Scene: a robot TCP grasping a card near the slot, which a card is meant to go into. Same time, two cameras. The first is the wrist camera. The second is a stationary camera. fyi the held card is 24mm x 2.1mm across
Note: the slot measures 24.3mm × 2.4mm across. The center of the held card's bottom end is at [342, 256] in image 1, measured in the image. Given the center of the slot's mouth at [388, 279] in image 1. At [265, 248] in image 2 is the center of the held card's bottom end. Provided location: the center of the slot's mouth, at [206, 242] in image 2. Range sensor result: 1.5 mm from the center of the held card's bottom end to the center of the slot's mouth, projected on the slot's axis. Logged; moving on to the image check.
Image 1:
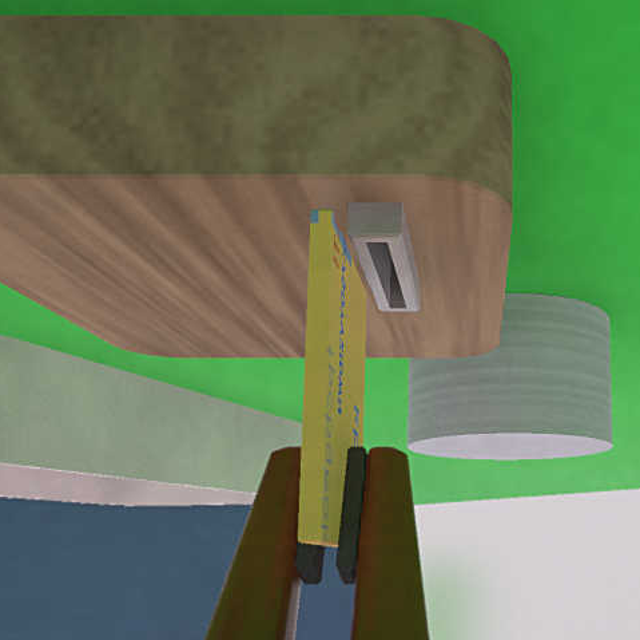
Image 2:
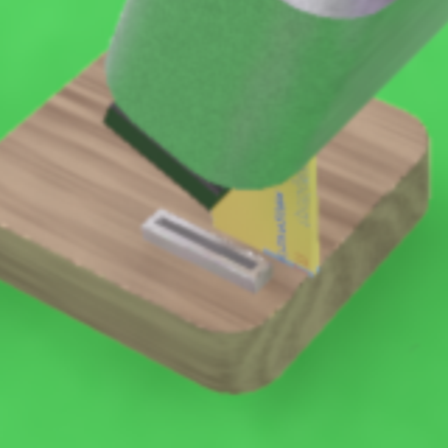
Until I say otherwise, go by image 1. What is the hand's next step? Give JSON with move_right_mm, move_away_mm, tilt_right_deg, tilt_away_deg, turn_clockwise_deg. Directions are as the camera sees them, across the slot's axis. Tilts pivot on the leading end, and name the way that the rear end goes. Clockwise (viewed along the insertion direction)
{"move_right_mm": 5.5, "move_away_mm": 11.0, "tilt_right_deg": 0, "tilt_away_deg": 1, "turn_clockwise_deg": 0}
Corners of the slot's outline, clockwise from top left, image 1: [365, 242], [387, 242], [406, 308], [389, 308]
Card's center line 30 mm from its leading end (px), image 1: [334, 526]
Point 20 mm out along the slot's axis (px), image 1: [386, 435]
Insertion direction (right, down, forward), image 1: [0.00, -0.99, 0.15]
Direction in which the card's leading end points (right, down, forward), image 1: [0.00, -0.99, 0.17]
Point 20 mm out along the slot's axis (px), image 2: [198, 168]
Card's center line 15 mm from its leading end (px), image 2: [262, 194]
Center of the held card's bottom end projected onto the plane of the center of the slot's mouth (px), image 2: [265, 254]
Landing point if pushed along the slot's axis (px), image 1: [343, 244]

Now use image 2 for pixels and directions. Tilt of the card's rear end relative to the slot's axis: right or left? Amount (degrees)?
Right, 1°

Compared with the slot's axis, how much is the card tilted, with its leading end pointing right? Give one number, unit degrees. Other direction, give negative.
-1
